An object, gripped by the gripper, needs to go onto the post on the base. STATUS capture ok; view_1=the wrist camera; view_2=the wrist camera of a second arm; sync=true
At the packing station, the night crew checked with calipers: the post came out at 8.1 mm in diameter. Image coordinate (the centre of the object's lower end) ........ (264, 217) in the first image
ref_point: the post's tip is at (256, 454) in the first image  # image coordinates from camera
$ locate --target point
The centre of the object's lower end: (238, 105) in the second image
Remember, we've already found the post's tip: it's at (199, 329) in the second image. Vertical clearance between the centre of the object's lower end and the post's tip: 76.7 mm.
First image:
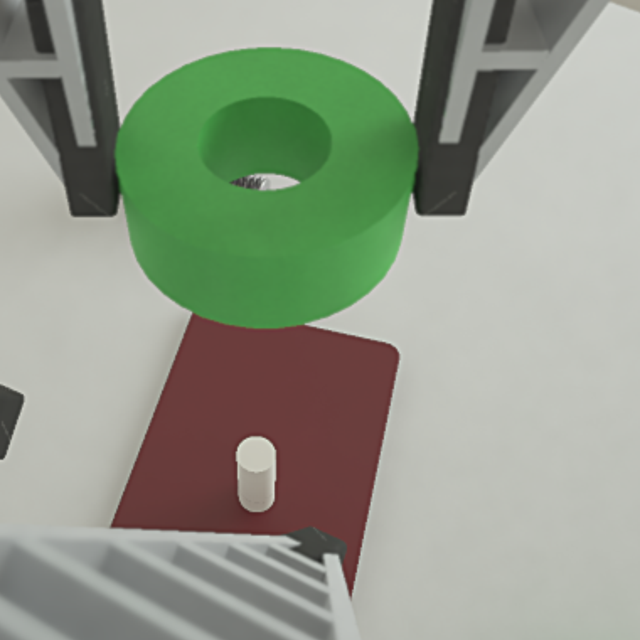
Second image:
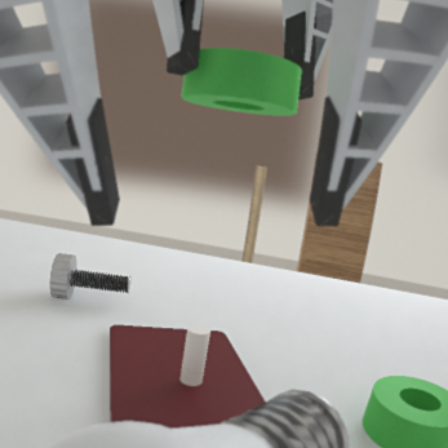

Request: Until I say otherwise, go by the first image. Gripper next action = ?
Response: It's lined up and straight, so guide it straight on.
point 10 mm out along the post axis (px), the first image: (255, 431)
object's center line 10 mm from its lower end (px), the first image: (264, 164)
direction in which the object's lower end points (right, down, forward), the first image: [0.07, 0.61, 0.79]
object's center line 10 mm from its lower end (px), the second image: (242, 75)
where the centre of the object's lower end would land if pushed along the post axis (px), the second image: (206, 332)
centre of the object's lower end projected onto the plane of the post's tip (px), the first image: (263, 467)
